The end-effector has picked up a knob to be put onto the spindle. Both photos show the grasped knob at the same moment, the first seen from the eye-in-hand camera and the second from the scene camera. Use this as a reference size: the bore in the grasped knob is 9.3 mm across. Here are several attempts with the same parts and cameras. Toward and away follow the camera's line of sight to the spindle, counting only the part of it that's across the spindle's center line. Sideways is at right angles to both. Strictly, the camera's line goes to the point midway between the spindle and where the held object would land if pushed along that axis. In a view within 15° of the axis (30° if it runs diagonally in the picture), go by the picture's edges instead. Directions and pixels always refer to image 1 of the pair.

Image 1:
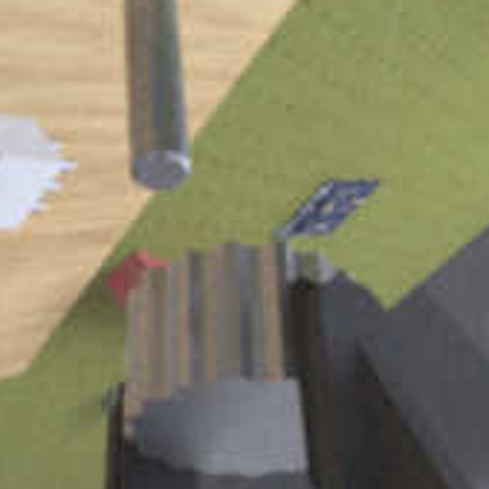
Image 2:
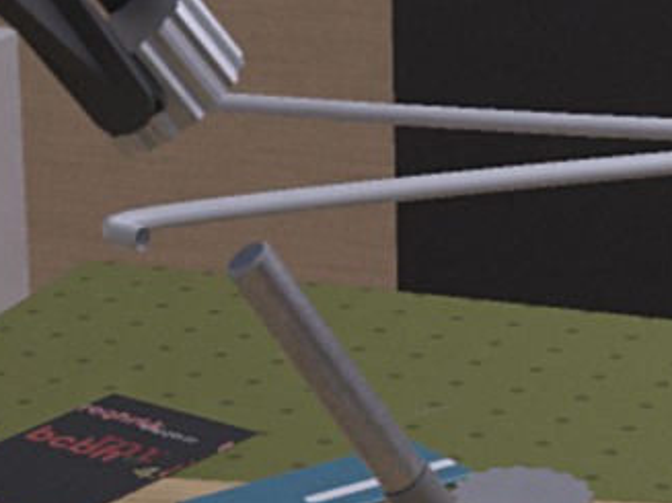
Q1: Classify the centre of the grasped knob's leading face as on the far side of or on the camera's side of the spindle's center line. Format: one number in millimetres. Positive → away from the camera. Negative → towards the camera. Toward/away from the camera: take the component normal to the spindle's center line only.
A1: -6.8

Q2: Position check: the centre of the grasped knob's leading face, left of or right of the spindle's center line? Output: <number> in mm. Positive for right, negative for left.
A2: 9.0

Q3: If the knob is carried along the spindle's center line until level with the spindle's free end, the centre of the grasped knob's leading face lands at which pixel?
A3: [221, 137]

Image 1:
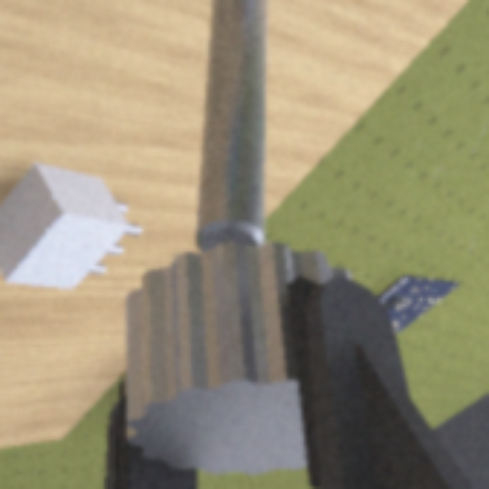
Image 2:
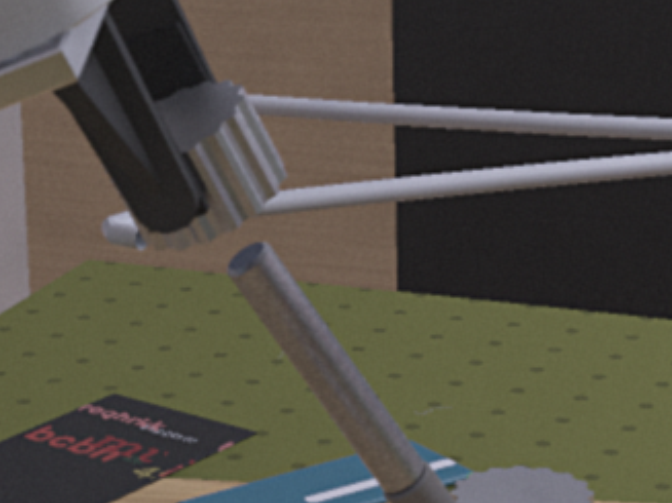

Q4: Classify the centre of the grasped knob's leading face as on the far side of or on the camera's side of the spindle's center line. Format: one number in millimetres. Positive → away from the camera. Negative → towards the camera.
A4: -1.6

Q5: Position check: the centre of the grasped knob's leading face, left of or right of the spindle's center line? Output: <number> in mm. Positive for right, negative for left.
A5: 1.4

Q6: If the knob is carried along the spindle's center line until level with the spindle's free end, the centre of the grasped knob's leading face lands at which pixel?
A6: [240, 238]

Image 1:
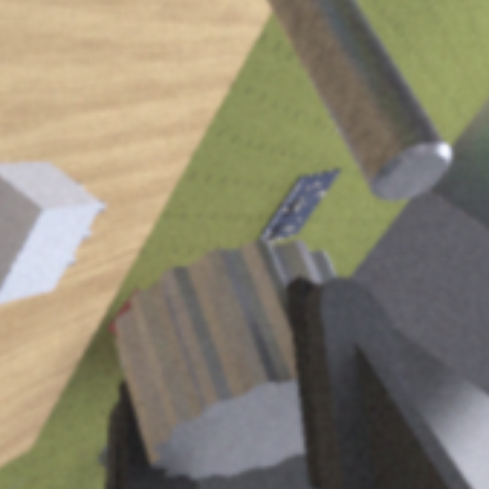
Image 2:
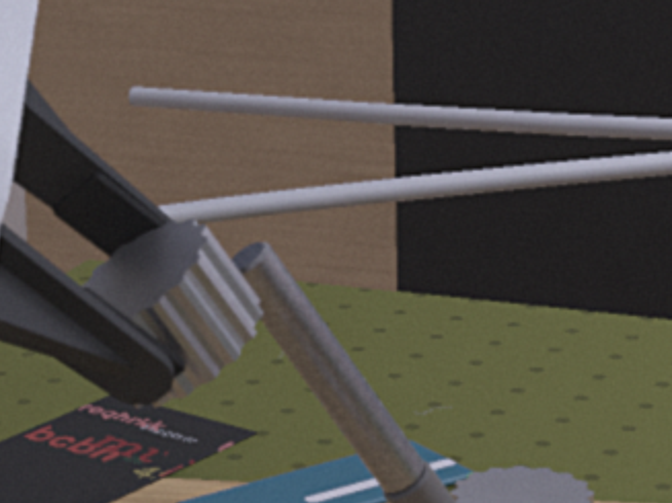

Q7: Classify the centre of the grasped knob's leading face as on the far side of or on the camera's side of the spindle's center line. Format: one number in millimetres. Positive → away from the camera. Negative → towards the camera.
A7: 7.1

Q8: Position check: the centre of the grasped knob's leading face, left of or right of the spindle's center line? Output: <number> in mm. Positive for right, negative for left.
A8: -25.3

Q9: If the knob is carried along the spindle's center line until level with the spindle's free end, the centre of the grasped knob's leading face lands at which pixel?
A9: [221, 303]

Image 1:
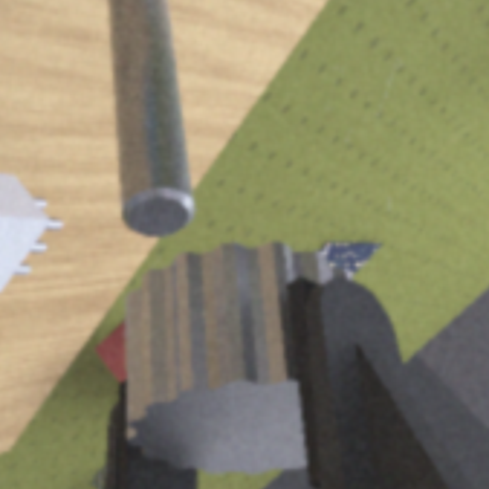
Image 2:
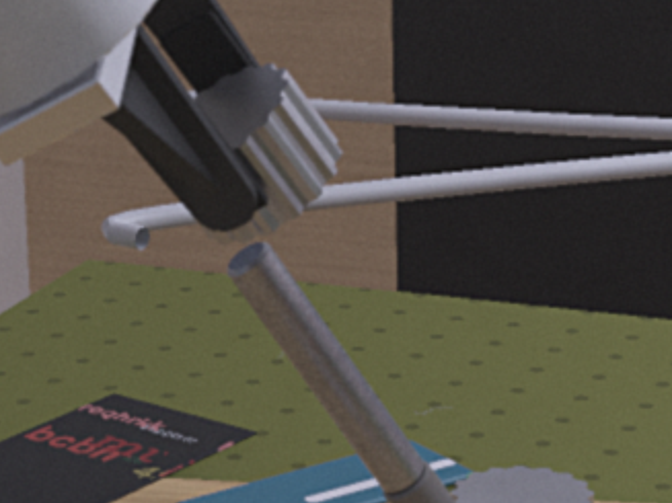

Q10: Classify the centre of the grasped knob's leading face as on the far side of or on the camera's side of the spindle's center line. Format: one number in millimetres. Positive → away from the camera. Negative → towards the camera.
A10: 7.9

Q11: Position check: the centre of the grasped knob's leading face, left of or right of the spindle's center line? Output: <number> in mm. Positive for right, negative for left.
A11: 8.3

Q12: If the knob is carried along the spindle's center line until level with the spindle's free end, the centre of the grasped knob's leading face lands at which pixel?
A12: [229, 248]

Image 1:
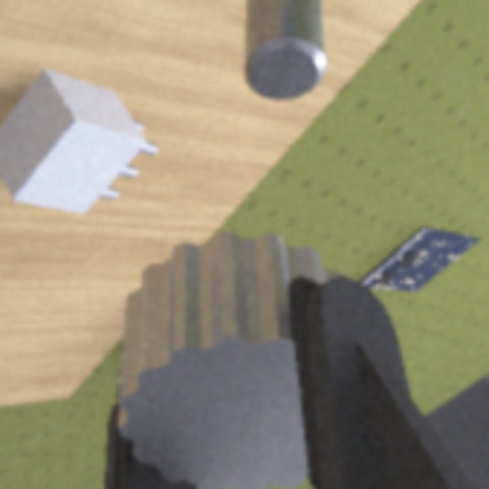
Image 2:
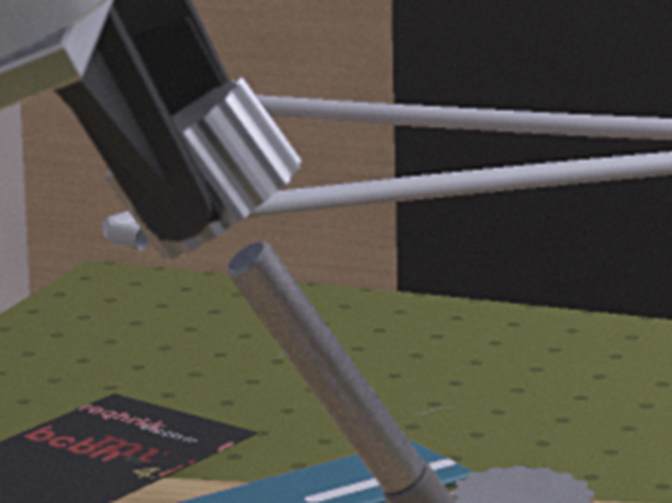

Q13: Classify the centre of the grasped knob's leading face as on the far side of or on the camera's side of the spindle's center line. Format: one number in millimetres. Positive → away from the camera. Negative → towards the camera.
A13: 22.8

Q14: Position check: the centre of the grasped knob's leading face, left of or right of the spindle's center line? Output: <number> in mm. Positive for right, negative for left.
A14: -5.3

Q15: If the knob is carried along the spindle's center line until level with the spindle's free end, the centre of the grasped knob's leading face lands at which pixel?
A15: [238, 209]
